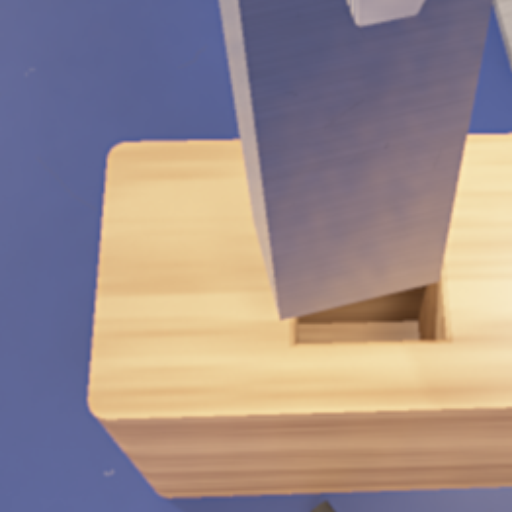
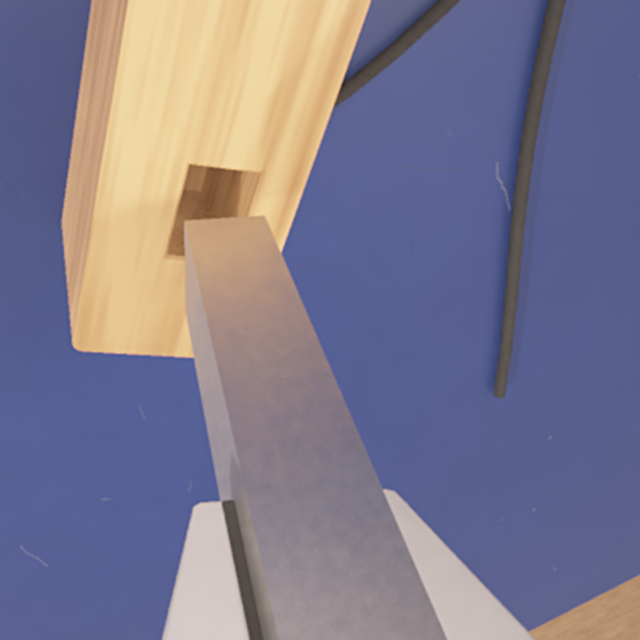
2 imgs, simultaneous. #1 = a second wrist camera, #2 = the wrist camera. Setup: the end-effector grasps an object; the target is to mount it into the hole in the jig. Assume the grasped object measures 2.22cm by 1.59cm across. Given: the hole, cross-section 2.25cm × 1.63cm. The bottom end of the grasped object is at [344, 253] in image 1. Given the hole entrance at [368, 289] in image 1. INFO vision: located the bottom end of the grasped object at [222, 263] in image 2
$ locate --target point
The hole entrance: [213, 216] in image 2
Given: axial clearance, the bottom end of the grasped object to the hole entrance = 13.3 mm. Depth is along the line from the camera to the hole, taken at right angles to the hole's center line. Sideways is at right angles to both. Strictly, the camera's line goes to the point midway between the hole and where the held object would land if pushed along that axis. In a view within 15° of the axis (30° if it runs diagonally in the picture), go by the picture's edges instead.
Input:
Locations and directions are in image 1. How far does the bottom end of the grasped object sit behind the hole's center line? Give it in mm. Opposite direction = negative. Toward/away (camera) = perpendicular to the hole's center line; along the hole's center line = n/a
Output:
0

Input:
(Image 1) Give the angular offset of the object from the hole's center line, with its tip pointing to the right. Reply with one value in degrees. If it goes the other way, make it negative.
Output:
1

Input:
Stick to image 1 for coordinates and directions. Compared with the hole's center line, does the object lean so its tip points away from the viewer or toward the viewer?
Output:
Toward

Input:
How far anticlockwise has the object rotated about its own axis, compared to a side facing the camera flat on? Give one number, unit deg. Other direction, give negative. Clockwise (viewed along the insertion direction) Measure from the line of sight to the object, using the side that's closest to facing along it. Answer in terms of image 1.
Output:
16

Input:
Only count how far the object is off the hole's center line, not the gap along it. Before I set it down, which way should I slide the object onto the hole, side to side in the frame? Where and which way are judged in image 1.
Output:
Right

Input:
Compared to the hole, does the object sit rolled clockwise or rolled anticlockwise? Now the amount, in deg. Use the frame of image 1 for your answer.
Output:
Anticlockwise, 13°

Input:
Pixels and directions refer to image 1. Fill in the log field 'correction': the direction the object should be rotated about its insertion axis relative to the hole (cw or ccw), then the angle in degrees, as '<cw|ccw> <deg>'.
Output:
cw 13

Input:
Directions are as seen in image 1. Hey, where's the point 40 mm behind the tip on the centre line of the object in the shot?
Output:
[345, 66]

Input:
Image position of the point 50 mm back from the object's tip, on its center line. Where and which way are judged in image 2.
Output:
[274, 444]

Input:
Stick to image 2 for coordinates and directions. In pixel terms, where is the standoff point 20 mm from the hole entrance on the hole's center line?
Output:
[236, 264]

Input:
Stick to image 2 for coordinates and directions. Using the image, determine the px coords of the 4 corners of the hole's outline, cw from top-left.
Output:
[189, 165], [262, 174], [234, 262], [167, 256]

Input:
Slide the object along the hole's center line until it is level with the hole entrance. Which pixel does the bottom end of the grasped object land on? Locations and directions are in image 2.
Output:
[208, 231]

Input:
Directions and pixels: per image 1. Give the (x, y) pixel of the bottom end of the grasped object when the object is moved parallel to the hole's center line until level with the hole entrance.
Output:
[342, 289]

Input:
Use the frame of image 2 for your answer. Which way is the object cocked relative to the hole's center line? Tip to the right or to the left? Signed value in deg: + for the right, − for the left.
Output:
4

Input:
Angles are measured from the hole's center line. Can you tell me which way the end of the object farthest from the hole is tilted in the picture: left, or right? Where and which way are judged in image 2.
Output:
Left

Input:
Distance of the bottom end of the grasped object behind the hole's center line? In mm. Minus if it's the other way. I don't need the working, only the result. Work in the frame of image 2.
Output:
3

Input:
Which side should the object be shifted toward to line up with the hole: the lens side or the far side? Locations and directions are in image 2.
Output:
the lens side
